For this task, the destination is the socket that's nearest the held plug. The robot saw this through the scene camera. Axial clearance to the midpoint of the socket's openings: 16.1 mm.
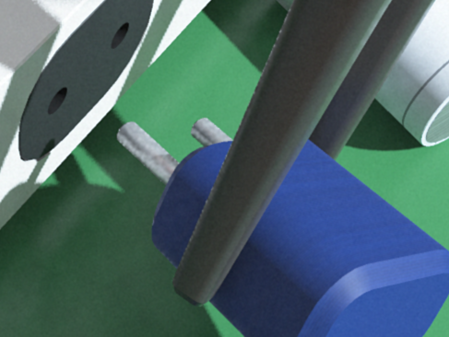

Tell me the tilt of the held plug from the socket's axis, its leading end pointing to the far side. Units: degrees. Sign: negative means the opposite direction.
20

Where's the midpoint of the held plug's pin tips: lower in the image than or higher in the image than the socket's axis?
lower

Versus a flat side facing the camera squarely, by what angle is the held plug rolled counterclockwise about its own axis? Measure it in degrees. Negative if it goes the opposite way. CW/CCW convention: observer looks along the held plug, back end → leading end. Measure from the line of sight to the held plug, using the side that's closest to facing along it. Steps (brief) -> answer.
Across its leading end, its midline runs from (158, 137) to (167, 118)
Square to the camera, that would run from (155, 136) to (170, 119)
So it's rolled about 30° counterclockwise
Answer: 30

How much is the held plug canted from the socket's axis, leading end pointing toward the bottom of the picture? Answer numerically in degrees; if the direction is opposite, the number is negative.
-8

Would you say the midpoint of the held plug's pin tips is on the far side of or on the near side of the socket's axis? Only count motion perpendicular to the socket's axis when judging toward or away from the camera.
far side

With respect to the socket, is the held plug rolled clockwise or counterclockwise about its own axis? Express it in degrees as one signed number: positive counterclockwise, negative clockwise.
-33

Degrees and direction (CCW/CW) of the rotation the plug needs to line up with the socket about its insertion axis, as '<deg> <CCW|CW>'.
33 CCW
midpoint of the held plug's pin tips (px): (162, 128)
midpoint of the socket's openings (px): (89, 67)
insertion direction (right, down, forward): [-0.79, -0.49, 0.38]
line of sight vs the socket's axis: 71 degrees
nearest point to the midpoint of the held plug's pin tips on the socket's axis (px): (162, 113)
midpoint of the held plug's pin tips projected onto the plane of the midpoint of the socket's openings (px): (91, 83)
